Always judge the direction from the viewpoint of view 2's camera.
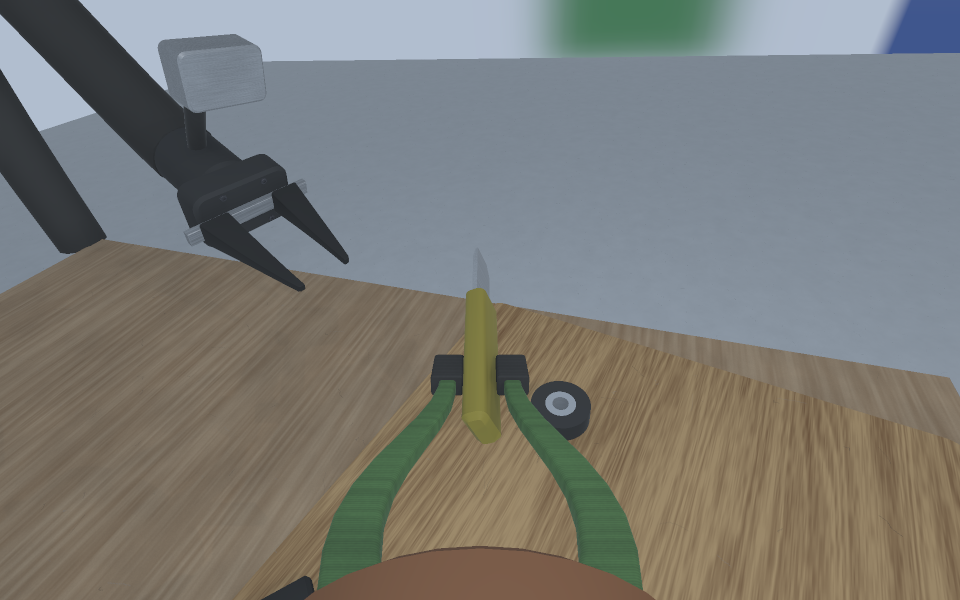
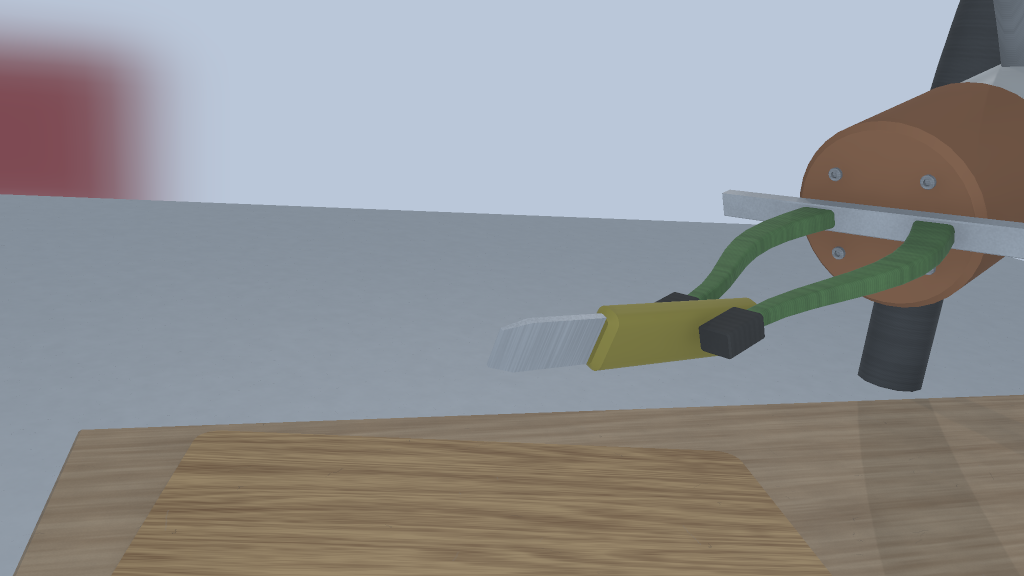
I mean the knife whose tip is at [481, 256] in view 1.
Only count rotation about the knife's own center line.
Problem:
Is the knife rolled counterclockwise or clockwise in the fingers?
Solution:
Clockwise
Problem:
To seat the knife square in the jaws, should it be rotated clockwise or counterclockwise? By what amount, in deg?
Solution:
Counterclockwise, 22°
